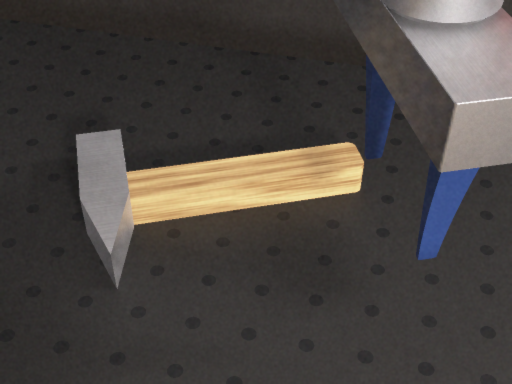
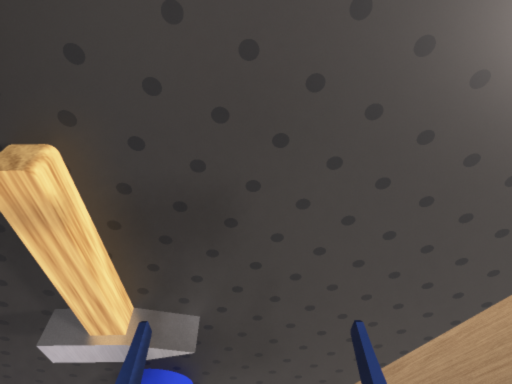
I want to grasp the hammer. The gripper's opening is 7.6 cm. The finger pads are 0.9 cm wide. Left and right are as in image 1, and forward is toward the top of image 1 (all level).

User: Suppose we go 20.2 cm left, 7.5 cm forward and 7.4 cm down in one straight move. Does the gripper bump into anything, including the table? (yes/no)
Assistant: yes
